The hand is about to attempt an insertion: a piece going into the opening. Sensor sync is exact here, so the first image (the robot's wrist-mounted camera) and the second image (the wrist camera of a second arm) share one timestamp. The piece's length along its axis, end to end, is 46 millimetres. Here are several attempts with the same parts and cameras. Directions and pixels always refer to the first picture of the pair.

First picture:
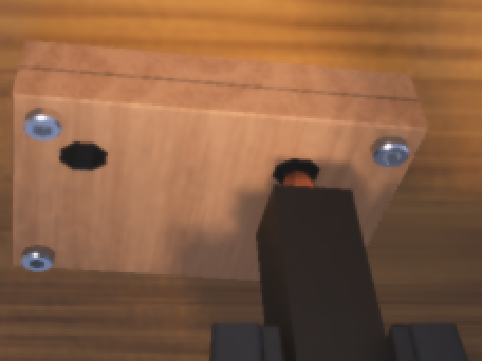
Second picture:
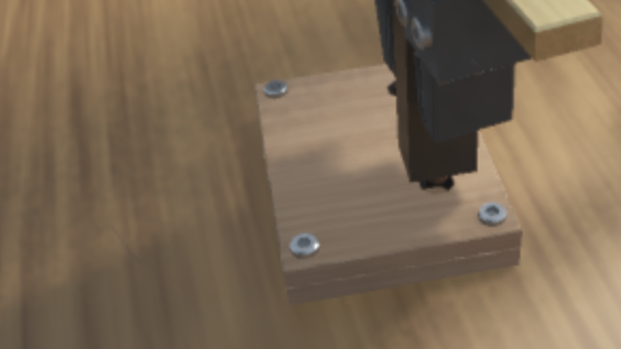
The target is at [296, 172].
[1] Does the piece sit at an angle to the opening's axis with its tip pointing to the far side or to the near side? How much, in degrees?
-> near side, 0.5°

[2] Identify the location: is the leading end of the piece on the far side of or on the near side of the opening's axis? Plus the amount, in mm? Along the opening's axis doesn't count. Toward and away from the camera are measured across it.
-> 0 mm
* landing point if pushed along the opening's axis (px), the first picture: [295, 172]
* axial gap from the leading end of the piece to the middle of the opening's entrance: 1 mm

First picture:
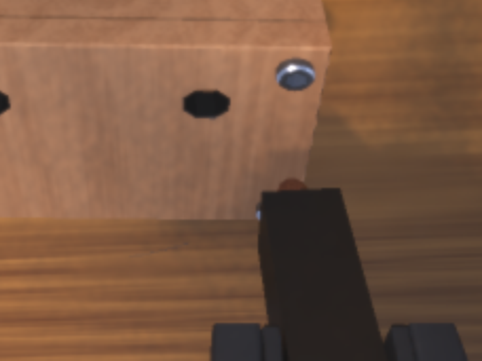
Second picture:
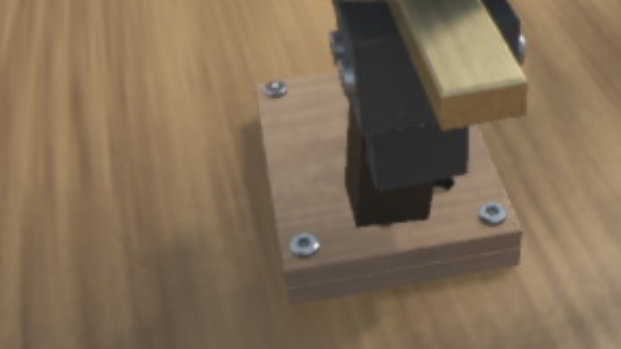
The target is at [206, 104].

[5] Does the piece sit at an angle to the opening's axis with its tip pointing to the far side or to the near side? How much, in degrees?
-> far side, 5.3°

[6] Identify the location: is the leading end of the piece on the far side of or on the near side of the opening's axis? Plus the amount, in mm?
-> far side, 17 mm
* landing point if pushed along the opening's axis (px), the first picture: [286, 156]
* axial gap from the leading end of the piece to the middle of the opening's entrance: 5 mm

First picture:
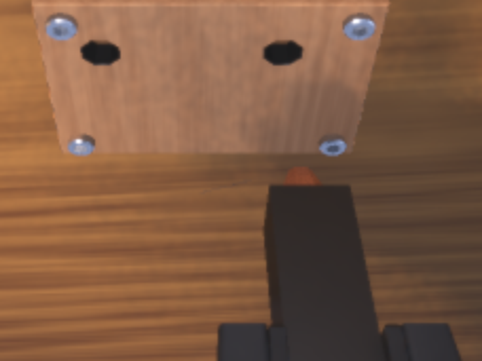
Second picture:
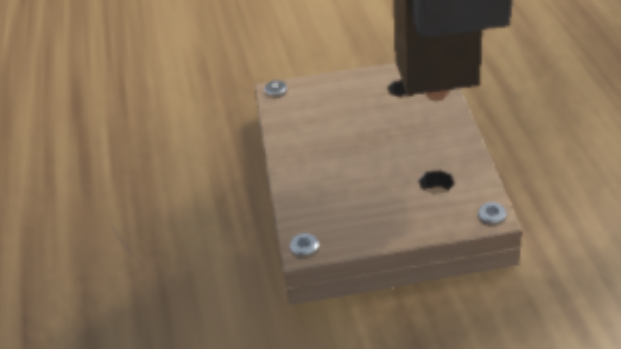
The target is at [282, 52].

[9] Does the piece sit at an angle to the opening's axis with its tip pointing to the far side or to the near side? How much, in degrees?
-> 0.0°

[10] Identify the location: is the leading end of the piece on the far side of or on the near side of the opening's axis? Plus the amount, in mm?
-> 0 mm
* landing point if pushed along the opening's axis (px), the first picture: [282, 52]
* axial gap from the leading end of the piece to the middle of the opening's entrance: 25 mm

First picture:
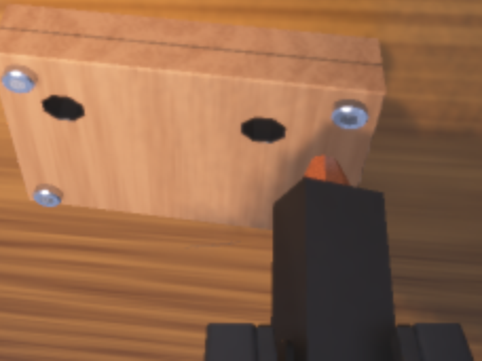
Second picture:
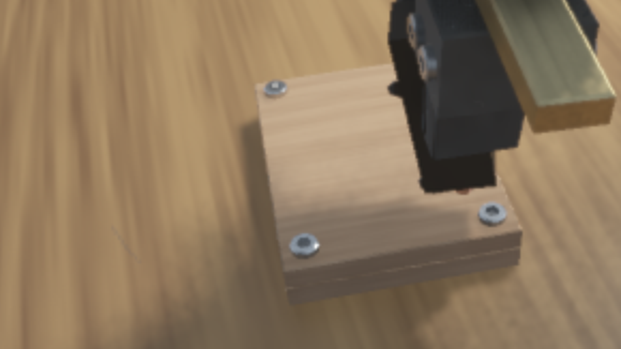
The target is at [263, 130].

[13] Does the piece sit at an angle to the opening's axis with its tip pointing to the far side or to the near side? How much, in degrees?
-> near side, 9.5°

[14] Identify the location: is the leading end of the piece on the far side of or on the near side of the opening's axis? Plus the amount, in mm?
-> near side, 3 mm
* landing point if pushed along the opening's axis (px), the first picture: [322, 125]
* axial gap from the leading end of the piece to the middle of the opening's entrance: 6 mm
